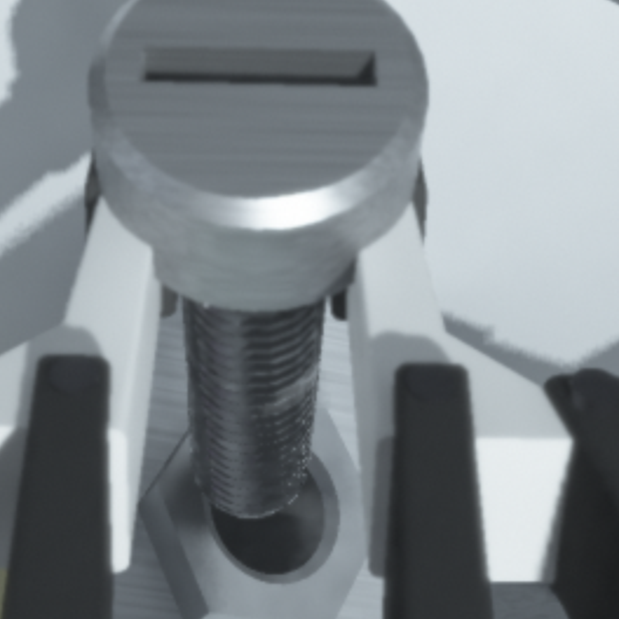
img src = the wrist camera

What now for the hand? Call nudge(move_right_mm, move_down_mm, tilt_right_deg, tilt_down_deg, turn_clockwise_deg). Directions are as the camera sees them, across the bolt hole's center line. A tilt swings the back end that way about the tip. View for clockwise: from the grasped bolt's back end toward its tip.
nudge(7.4, 3.1, 20, 2, 0)
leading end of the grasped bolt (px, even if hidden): (250, 458)
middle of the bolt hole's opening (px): (272, 503)
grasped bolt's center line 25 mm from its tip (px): (252, 388)
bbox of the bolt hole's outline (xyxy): [214, 439, 328, 571]
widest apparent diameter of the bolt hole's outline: 134 px
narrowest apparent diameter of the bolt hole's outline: 111 px
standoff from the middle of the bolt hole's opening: 9 mm
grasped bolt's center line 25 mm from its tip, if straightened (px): (309, 398)
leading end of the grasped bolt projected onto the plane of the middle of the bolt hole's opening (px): (231, 478)
